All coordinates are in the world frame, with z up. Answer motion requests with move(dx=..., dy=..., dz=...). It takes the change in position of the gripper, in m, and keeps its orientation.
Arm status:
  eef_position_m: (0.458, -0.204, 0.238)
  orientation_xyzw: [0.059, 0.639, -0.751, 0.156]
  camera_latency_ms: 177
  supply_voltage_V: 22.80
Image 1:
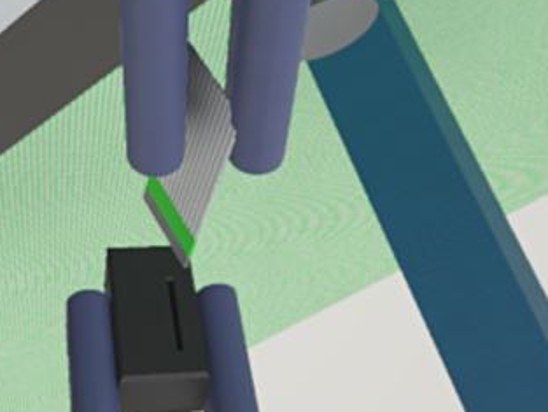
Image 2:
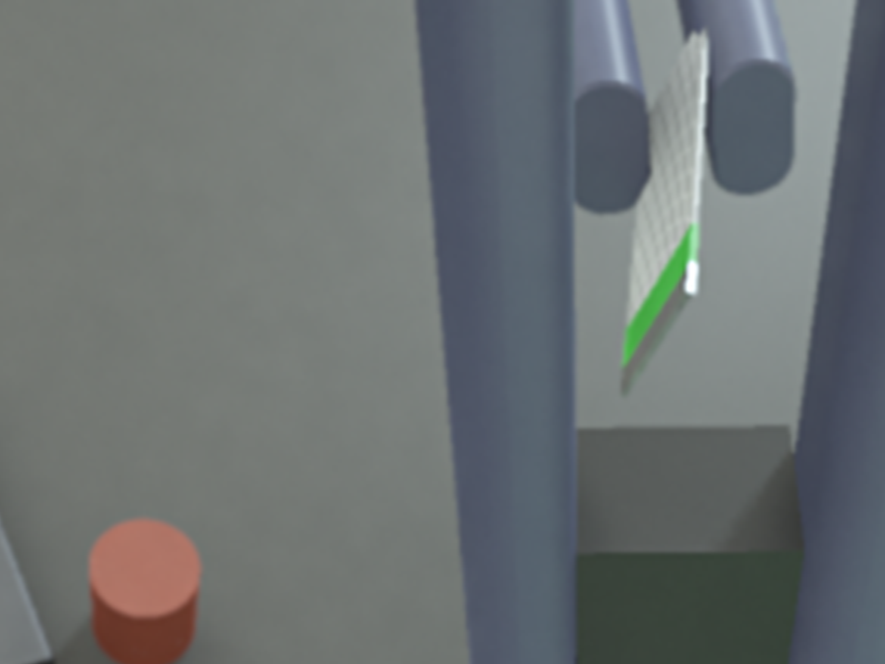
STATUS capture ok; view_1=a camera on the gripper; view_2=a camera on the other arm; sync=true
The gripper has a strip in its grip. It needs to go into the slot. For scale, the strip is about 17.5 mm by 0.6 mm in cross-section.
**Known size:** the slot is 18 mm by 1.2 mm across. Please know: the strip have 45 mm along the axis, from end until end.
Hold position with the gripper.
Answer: move(dx=0.000, dy=0.000, dz=0.000)
